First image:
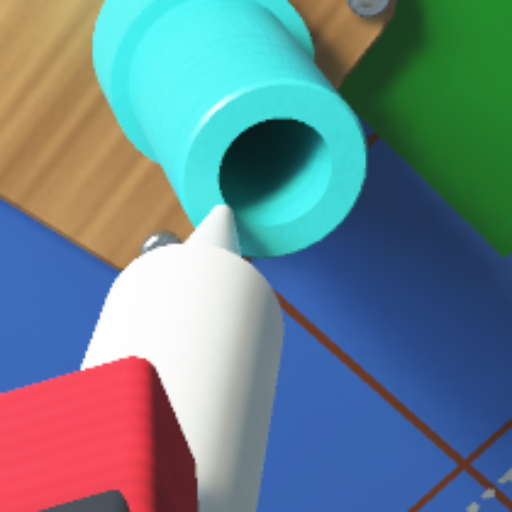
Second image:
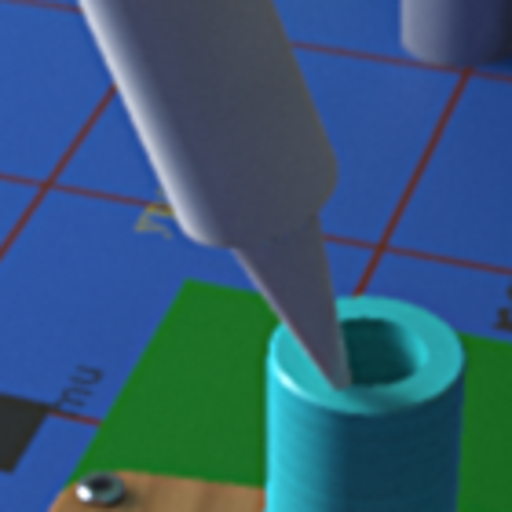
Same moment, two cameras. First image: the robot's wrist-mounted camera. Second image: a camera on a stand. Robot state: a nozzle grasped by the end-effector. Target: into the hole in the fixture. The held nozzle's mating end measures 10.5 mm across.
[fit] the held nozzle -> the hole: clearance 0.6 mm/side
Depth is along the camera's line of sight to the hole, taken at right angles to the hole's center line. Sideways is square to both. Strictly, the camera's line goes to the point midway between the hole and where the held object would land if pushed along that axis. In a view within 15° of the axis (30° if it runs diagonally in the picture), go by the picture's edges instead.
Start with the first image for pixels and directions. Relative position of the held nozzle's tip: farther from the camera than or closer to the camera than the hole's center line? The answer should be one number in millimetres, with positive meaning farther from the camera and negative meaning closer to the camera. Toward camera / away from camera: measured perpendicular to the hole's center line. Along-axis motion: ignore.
0.7
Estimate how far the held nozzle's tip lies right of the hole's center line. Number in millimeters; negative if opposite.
-6.7
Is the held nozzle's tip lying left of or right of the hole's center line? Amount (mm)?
6.7 mm left
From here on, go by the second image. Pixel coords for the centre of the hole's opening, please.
(367, 351)
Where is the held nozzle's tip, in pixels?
(340, 383)
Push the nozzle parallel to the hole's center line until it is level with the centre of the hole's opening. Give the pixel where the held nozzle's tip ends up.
(340, 387)
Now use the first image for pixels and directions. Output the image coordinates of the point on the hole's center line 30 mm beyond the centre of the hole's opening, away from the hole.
(365, 310)
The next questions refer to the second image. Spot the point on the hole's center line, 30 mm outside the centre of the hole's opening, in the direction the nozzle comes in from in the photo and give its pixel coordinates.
(377, 101)
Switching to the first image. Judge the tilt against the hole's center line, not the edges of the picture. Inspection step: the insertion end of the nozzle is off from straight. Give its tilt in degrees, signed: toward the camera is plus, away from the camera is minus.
-13°
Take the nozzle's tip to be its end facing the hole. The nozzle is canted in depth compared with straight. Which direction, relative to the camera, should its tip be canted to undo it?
Toward the camera
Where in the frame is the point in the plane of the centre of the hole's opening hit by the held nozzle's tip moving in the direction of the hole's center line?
(221, 211)
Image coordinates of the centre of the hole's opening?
(275, 172)
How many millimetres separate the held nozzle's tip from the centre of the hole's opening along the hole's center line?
0.5 mm
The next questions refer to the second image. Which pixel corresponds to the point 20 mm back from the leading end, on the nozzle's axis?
(278, 239)
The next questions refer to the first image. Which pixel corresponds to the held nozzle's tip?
(222, 213)
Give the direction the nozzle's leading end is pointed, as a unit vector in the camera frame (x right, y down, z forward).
[0.15, -0.39, 0.91]
